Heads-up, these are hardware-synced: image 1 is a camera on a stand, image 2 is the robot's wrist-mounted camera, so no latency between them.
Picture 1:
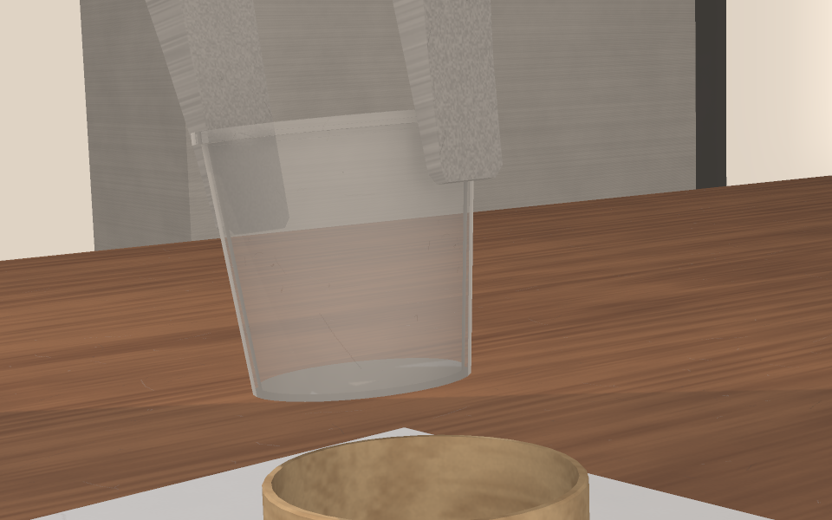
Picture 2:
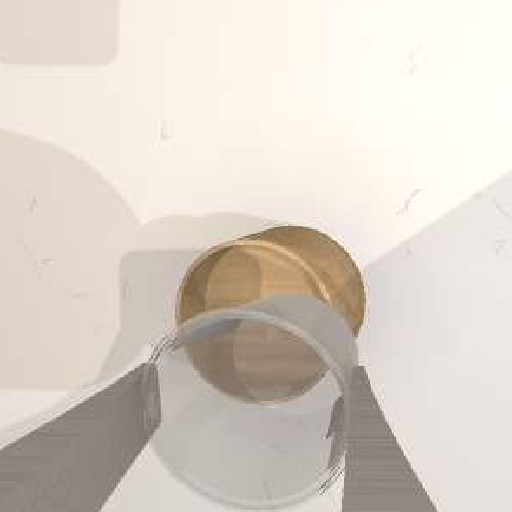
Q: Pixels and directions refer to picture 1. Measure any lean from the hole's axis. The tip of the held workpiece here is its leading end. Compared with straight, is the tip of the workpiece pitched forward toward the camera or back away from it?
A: The tip is pitched forward toward the camera.
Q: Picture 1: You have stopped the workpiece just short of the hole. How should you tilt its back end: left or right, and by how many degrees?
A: Right, 3°
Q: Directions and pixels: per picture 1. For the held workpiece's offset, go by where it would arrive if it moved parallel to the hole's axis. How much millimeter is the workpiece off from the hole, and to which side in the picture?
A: 9.8 mm to the left
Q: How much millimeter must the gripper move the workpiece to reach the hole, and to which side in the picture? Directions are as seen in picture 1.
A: 9.8 mm to the right
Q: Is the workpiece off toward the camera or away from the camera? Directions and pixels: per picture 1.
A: away from the camera
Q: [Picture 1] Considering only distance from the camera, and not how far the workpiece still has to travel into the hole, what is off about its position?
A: It is too far from the camera
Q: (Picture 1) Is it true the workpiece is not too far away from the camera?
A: No
